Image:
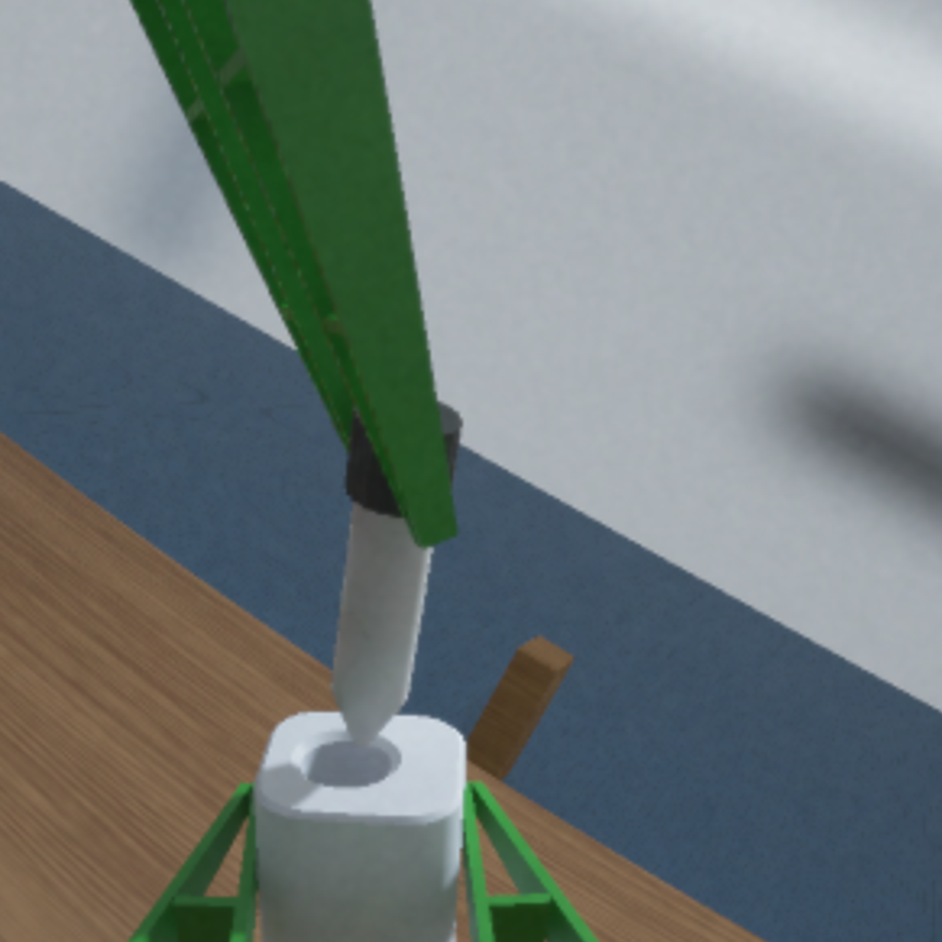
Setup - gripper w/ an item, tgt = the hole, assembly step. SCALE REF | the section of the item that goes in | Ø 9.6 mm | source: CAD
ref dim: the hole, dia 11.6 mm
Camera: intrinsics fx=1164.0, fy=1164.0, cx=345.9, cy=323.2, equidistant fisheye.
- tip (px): (361, 741)
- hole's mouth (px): (346, 757)
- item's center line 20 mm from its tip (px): (380, 614)
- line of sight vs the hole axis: 57°
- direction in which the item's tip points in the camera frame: [-0.10, 0.94, 0.34]
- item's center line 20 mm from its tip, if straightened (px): (362, 602)
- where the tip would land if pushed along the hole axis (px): (361, 746)
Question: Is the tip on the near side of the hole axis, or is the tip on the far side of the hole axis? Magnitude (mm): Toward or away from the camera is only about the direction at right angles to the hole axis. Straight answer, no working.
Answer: 3 mm to the far side
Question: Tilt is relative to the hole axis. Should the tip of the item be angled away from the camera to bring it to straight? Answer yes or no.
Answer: no
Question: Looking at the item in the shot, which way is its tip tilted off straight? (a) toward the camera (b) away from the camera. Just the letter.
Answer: b
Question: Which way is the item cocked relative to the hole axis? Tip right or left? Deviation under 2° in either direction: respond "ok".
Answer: left
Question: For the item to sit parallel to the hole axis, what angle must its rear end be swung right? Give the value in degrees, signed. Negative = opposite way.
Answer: -6
